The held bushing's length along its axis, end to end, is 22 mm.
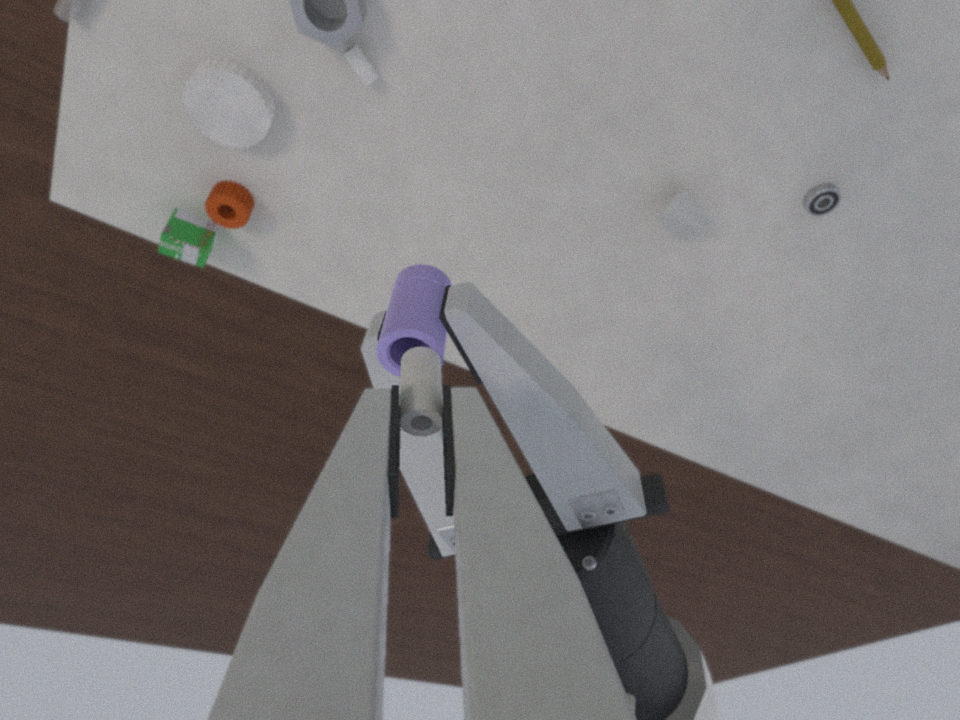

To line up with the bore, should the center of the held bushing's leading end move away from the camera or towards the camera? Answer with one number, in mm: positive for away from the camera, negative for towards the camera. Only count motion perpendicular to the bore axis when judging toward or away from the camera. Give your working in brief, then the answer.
Tip at (421, 361), bore at (410, 355)
Gap along the axis ≈ 0.8 mm
Pushed straight in, it lands at (421, 359)
Its miss has a component of 2.1 px away from the camera
Scale that way ≈ 2.7 px/mm
Offset = 2.1 / 2.7 = 0.8 mm
Answer: -0.8

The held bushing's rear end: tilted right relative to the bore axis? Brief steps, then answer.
Tip at (421, 361)
20 mm back along its center line: (421, 415)
If it were straight, that would be at (411, 415)
The difference has a component of 9.8 px right
At about 4.05 px/mm, that's 9.8 / 4.05 = 2.4 mm
Its rear end leans asin(2.4 / 20) = 7° that way, so its tip points left
Answer: Yes

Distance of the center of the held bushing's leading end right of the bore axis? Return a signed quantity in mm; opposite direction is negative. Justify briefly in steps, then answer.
Tip at (421, 361), bore at (410, 355)
Gap along the axis ≈ 0.8 mm
Pushed straight in, it lands at (421, 359)
Its miss has a component of 11.7 px right
Scale that way ≈ 3.68 px/mm
Offset = 11.7 / 3.68 = 3.2 mm
Answer: 3.2
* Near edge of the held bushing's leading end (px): (423, 346)
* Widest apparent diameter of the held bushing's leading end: 39 px
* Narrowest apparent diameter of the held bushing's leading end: 29 px
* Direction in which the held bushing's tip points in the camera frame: [-0.08, -0.67, 0.74]
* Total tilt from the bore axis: 7 degrees
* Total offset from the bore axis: 3.3 mm
